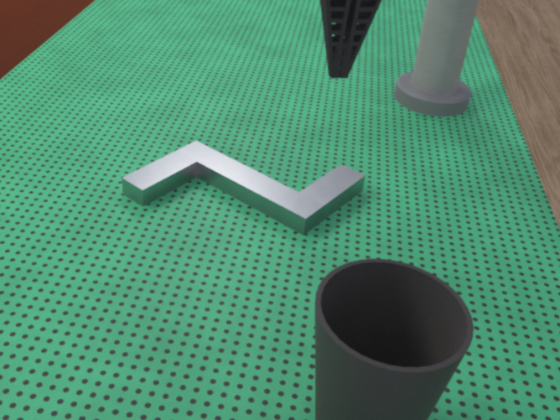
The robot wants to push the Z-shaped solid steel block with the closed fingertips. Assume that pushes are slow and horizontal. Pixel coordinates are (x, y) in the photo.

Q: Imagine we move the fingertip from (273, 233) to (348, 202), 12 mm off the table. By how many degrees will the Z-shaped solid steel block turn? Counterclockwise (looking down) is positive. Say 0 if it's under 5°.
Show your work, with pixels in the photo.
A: In the photo, it goes mostly right.
The center of mass is at (245, 184).
The push's line passes below the center of mass.
Pushing right, below the center of mass, turns it counterclockwise.
Answer: 19
